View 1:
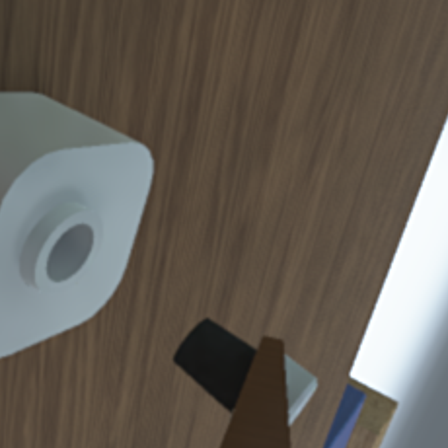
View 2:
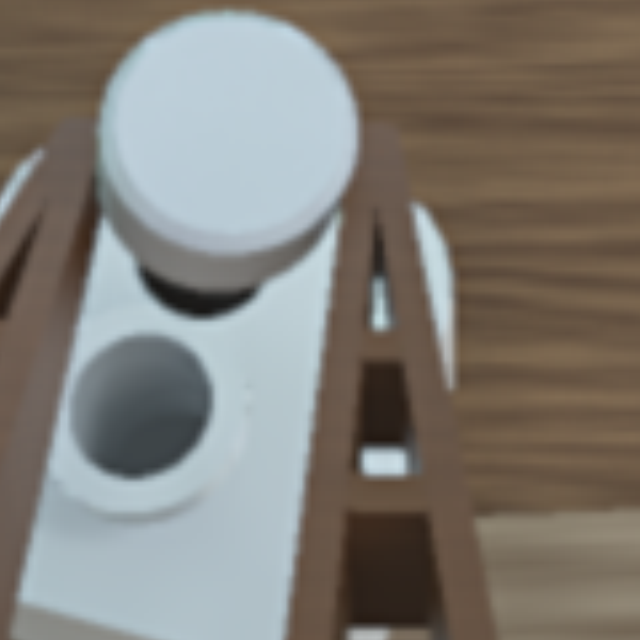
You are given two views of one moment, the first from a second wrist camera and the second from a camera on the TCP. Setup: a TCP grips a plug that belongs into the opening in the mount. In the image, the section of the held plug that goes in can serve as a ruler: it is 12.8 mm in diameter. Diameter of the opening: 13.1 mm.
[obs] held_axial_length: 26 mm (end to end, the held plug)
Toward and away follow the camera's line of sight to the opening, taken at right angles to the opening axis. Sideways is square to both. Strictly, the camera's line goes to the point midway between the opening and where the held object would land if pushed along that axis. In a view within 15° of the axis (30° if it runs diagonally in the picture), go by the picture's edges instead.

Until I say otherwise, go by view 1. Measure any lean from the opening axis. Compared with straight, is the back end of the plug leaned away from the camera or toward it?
Away from the camera
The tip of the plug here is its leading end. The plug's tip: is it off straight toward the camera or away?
Toward, by 7°.
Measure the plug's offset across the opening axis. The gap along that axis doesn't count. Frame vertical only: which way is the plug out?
Toward the bottom
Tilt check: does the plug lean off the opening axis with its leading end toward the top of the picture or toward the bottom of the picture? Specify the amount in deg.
up, 8°
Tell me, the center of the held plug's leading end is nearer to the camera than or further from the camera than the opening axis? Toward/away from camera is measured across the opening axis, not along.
further
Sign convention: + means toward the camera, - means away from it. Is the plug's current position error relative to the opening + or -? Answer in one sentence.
The error is -.
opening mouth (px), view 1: (70, 252)
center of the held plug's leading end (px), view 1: (191, 339)
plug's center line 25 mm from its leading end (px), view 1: (289, 415)
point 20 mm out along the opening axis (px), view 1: (151, 297)
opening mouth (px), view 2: (140, 404)
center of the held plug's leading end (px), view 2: (204, 251)
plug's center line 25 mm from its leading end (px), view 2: (230, 127)
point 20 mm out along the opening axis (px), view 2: (107, 331)
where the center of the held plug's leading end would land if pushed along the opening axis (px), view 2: (238, 363)
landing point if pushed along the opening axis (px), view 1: (81, 278)
